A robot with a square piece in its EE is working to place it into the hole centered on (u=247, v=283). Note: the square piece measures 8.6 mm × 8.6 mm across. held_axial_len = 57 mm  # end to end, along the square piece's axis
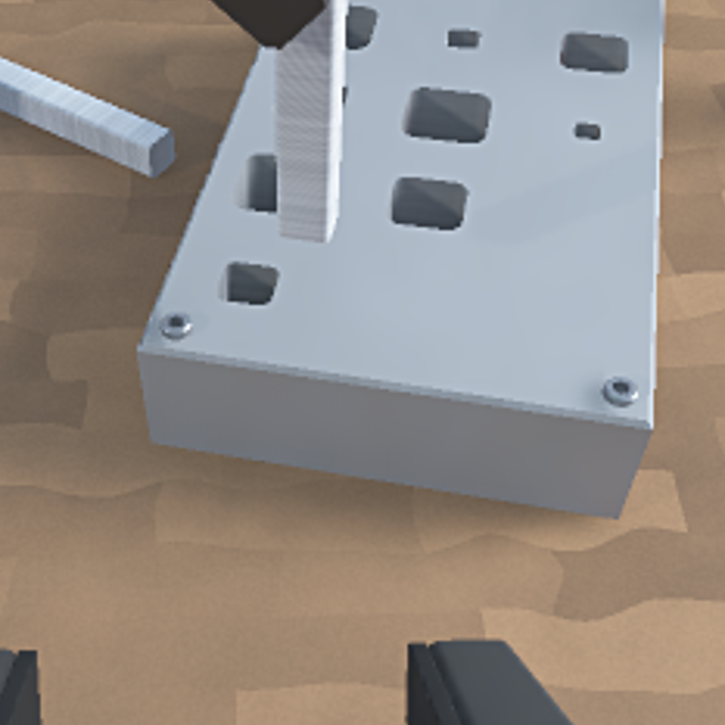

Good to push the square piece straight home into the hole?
Not yet. Tilt the square piece's top 3° towards the camera, pivoting on its lower end. Move the square piece 10.0 mm left and 4.2 mm away from the camera. Then guide it straight in.
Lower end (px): (307, 223)
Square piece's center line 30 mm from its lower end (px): (310, 47)
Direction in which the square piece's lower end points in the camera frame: [0.01, 0.65, 0.76]
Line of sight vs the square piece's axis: 53°
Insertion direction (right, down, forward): [0.02, 0.61, 0.79]
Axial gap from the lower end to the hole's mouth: 16.4 mm
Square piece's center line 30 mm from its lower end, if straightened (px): (308, 52)
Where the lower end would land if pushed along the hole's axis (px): (306, 299)
